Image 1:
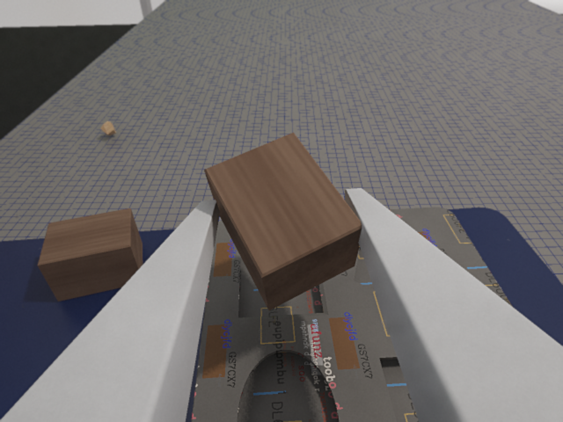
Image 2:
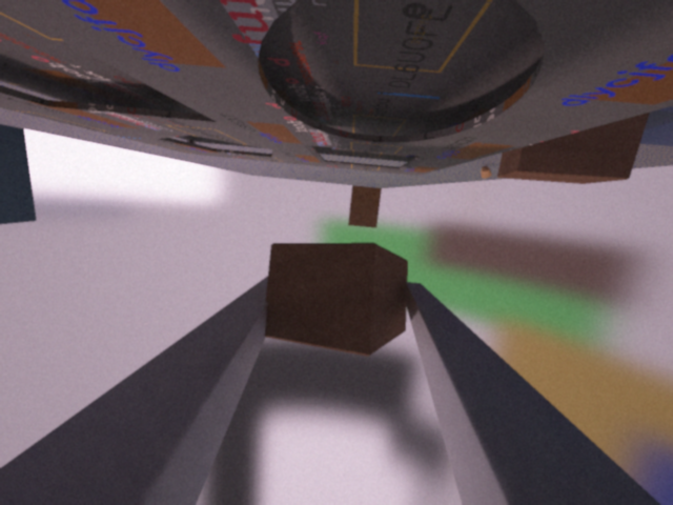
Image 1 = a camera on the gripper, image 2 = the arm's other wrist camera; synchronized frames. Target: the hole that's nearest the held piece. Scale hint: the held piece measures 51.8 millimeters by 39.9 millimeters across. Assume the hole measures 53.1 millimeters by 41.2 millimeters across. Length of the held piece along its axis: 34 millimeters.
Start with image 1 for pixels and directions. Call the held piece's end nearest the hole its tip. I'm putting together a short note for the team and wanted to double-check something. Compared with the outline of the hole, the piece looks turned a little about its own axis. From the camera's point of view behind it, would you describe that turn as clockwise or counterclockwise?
Counterclockwise
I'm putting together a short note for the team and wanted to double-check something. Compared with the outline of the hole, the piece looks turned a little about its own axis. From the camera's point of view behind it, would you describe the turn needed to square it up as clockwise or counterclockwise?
Clockwise
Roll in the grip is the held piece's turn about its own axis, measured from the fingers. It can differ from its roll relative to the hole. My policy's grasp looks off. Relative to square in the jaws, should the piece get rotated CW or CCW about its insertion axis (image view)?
CW
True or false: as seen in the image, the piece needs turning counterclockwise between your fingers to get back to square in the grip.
False
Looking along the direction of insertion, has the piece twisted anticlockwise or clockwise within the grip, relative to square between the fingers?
anticlockwise
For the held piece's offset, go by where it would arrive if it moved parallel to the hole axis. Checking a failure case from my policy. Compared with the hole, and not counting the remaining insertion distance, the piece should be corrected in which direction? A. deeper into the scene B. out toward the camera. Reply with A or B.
A
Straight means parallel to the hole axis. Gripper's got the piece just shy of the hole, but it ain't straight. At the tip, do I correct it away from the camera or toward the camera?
Toward
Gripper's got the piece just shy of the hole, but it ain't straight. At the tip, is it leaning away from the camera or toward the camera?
Away
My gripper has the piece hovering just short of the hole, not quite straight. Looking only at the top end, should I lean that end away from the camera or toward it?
Away from the camera.
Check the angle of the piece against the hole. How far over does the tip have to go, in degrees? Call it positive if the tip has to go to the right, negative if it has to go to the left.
-1.8°
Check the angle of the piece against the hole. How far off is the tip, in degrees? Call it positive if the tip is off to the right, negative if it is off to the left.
+1.8°
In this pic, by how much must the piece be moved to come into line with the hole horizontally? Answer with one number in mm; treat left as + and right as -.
+3.0 mm
